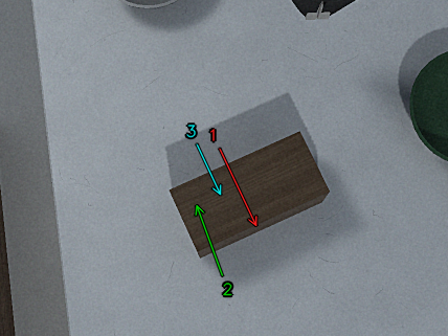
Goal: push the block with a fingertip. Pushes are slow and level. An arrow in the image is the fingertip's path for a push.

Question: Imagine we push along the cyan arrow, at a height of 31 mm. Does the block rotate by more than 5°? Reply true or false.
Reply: true
